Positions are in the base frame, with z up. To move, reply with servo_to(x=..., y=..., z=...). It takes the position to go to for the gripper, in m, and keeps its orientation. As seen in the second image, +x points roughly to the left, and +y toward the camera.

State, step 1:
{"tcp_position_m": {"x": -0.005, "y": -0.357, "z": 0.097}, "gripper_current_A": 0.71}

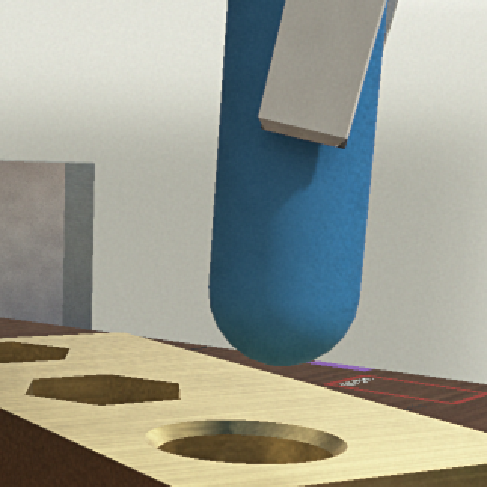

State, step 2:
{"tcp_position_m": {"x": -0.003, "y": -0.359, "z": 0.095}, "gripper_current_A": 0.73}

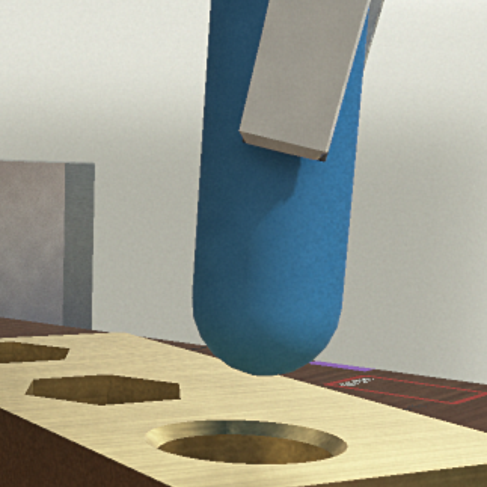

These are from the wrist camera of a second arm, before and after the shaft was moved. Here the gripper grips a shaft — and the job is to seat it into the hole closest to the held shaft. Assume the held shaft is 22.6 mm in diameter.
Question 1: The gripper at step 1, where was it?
{"x": -0.005, "y": -0.357, "z": 0.097}

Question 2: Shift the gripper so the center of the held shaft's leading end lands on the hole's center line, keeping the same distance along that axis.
servo_to(x=-0.001, y=-0.355, z=0.095)
